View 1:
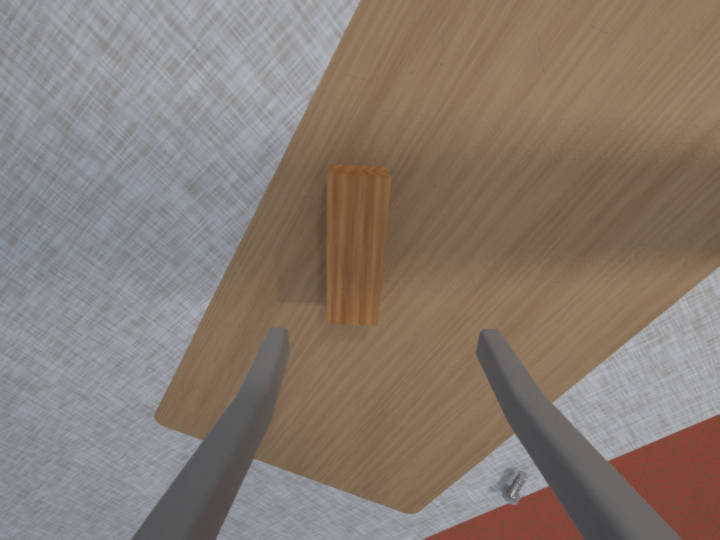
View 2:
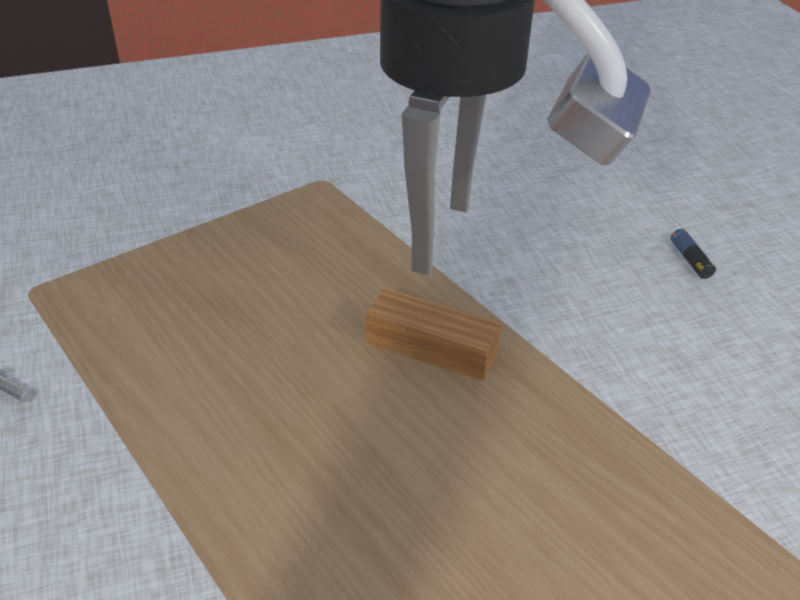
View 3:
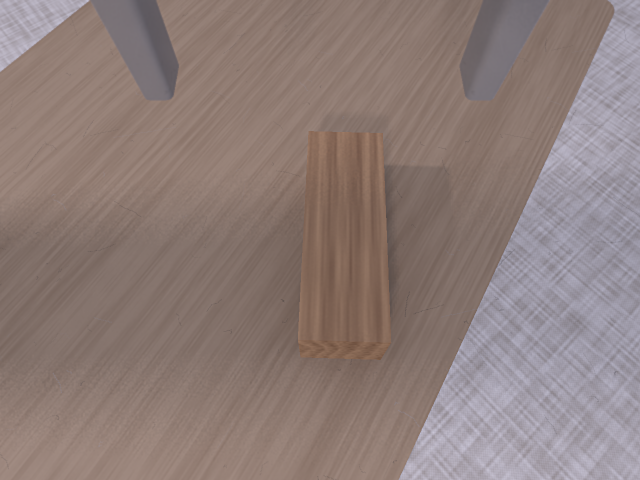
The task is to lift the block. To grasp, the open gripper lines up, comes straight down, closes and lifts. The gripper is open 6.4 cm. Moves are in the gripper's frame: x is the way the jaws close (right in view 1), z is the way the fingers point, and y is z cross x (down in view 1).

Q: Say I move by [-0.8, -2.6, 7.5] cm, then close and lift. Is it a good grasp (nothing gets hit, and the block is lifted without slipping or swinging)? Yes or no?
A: No

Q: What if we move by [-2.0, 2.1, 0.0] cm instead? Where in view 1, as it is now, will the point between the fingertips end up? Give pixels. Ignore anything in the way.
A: [327, 386]

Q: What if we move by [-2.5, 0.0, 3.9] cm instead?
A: [321, 285]
